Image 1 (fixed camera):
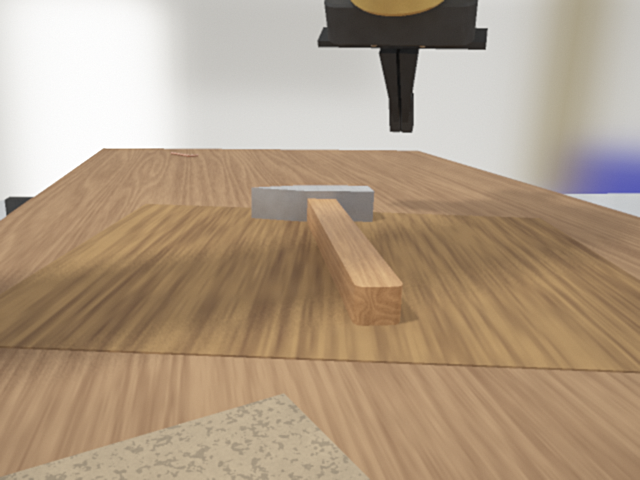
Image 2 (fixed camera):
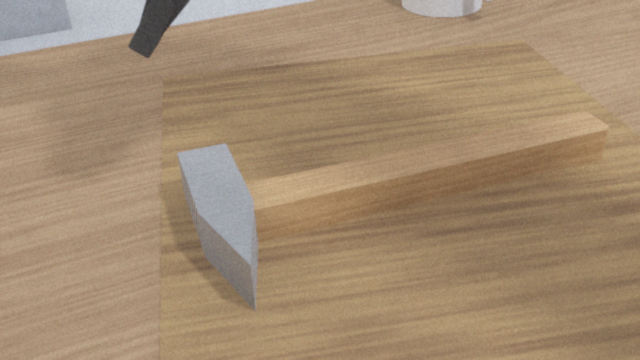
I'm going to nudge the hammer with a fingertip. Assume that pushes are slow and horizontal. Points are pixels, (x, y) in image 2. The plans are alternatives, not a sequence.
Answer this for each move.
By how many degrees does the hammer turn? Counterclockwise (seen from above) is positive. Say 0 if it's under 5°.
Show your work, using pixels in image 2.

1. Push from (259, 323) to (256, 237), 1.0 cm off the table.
Center of mass: (248, 204)
Looking along the push, its line passes 0.3 cm right of the center of mass.
That leaves almost no lever to turn it.
Answer: 0

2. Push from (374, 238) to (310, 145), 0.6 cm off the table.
Center of mass: (248, 204)
Looking along the push, its line passes 4.8 cm right of the center of mass.
Pushing on the right turns it counterclockwise.
Answer: 52
